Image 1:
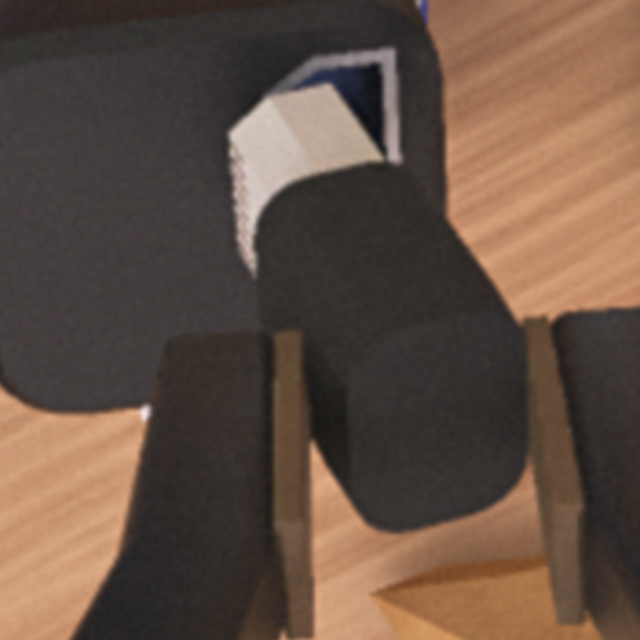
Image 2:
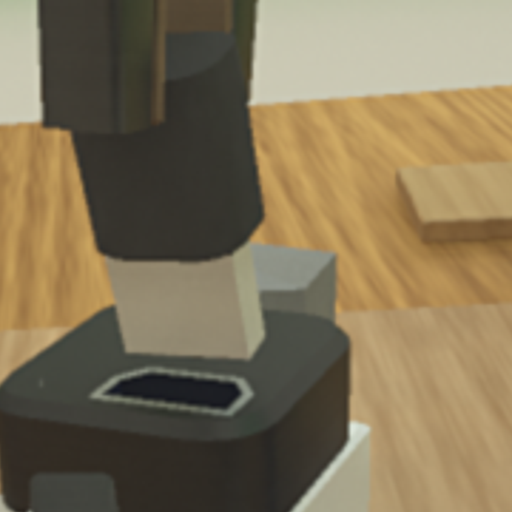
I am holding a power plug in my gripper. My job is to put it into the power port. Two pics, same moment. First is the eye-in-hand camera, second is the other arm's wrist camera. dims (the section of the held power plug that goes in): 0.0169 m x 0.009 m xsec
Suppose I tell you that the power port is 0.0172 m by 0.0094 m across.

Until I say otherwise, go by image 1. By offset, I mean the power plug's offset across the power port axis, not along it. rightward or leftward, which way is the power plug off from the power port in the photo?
leftward

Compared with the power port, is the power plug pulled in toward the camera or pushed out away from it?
Pulled in

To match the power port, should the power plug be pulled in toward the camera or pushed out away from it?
Pushed out

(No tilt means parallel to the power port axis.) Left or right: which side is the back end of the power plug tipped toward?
Right

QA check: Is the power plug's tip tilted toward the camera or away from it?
The tip is tilted 5.0° toward the camera.

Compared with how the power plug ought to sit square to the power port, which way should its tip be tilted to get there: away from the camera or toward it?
Away from the camera
